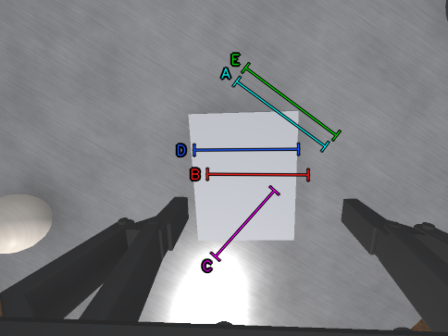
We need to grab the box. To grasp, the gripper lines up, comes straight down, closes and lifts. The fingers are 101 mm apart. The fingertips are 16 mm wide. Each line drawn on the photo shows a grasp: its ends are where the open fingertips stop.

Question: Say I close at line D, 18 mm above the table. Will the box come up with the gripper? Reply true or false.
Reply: true
